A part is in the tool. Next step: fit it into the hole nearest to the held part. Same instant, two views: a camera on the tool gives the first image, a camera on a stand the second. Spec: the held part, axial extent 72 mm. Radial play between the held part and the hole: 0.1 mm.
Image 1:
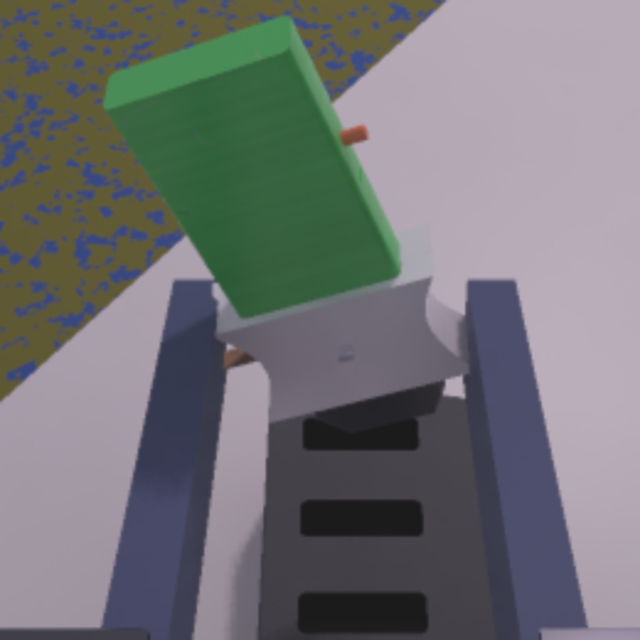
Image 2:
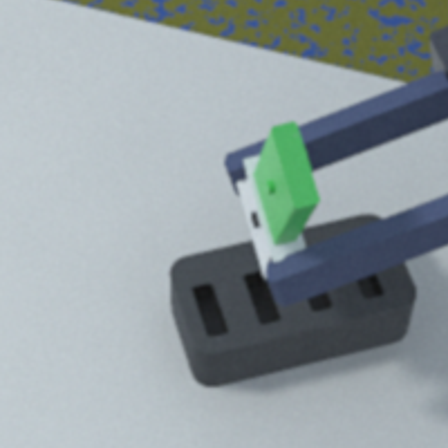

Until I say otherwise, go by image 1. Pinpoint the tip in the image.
(391, 410)
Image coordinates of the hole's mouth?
(361, 518)
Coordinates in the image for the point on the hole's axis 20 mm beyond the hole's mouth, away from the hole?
(362, 452)
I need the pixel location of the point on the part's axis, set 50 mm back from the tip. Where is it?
(268, 190)
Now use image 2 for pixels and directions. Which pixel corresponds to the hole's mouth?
(261, 297)
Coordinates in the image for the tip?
(261, 233)
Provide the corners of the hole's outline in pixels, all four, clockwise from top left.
(241, 274), (263, 269), (282, 320), (260, 325)
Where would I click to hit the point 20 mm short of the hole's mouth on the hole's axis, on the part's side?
(263, 264)
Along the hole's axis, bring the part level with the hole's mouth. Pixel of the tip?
(258, 286)
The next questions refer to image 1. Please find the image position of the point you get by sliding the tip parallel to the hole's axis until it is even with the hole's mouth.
(387, 519)
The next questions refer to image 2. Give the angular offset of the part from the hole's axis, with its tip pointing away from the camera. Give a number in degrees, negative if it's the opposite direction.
19.9
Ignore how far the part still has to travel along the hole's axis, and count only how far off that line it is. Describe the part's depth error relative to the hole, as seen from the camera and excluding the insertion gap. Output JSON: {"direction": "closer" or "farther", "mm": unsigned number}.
{"direction": "farther", "mm": 4}
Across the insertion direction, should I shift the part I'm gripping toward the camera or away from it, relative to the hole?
I should shift it toward the camera.
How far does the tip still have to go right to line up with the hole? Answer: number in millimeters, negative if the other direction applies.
1
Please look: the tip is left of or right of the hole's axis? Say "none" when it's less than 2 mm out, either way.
none
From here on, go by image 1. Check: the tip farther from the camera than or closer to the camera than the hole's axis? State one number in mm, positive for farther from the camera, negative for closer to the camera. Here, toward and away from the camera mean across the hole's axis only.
0
